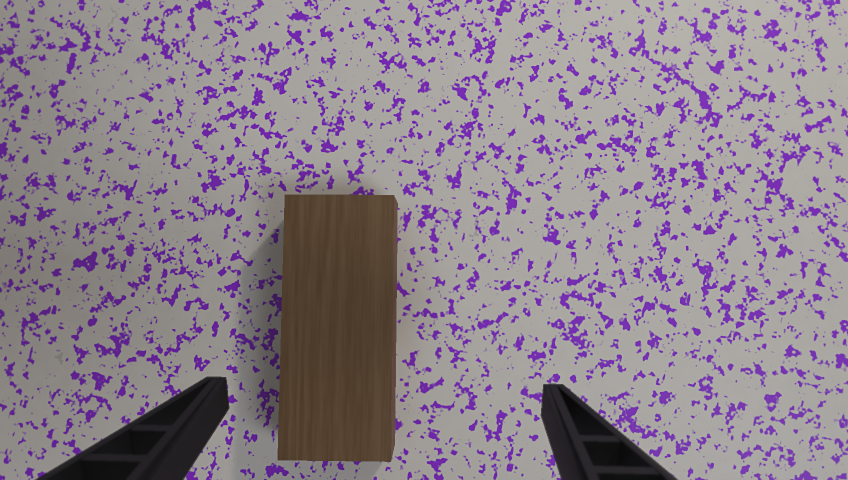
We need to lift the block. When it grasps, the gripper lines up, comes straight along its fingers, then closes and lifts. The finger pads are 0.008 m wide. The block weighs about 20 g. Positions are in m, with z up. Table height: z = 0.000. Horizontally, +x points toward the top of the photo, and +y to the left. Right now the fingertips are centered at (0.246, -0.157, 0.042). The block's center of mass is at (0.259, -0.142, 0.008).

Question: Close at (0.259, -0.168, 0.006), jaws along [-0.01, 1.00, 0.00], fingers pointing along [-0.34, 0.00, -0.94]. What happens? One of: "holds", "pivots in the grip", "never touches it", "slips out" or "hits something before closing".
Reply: hits something before closing
